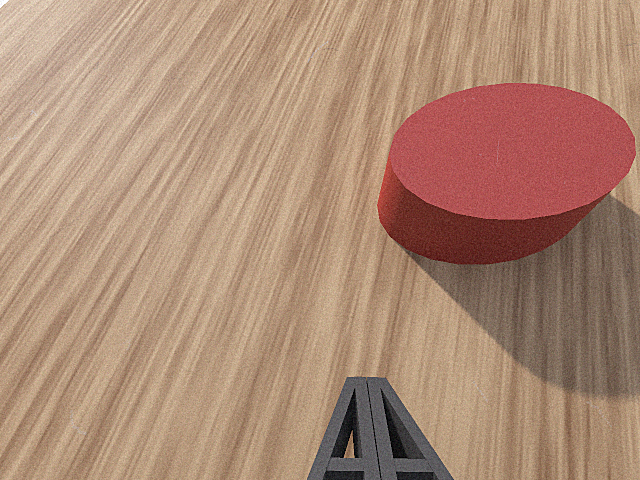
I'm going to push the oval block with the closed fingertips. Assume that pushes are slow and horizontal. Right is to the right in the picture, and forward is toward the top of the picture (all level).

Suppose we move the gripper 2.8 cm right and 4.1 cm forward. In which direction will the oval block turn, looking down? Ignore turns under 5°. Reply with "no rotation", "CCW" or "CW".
no rotation
